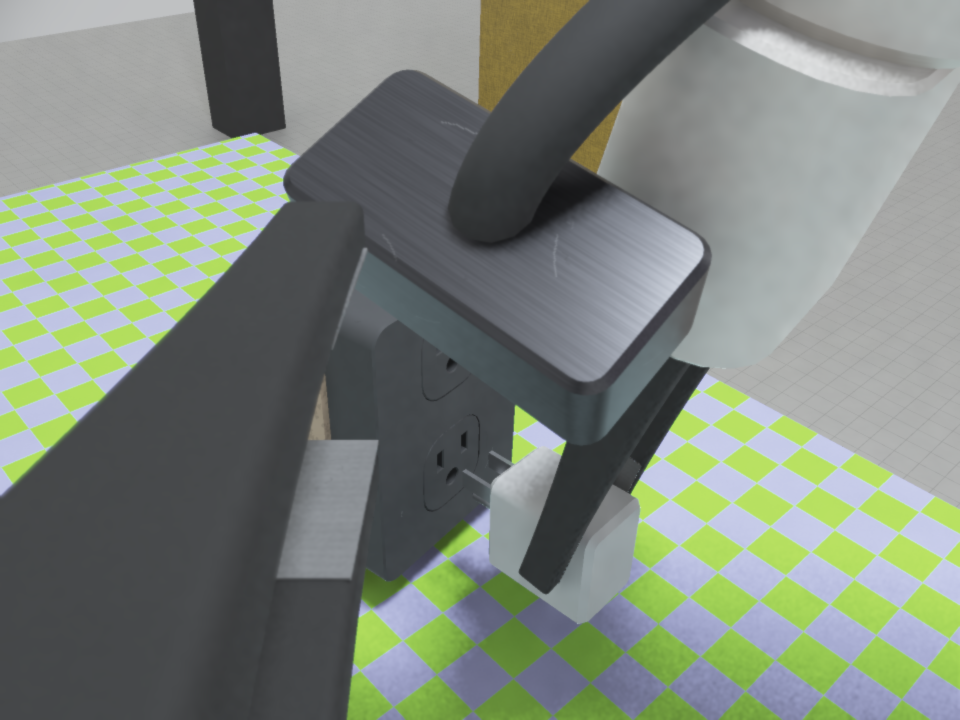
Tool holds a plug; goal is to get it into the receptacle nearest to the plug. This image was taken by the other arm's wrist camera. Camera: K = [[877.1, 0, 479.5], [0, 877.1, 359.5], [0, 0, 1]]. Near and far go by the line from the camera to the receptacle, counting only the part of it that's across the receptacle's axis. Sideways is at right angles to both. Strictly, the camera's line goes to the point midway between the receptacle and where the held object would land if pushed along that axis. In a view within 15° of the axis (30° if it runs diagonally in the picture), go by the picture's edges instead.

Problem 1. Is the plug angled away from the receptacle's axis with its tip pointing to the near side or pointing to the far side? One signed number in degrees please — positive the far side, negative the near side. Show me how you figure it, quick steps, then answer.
If it were straight, the plug would be seen about 64° from end-on
It's seen about 60° from end-on
Its tail end leans 64 - 60 = 4° to the near side, so its tip points to the far side
Final answer: +4

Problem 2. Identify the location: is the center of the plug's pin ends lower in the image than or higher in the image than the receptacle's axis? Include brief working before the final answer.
Tip at (476, 479), receptacle at (452, 463)
Gap along the axis ≈ 10.6 mm
Pushed straight in, it lands at (451, 465)
Its miss has a component of 2.7 px toward the bottom of the picture
Scale that way ≈ 2.99 px/mm
Offset = 2.7 / 2.99 = 0.9 mm
Final answer: lower

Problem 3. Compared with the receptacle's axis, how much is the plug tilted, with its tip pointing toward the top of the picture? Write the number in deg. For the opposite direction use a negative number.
+3
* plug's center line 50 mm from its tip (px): (599, 556)
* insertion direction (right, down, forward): [-0.79, -0.36, 0.49]
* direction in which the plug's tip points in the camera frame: [-0.74, -0.39, 0.55]
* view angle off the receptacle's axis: 62 degrees
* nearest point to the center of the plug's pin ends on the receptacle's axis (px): (477, 476)
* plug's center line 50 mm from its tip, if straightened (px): (606, 549)
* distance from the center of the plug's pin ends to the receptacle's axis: 0.9 mm
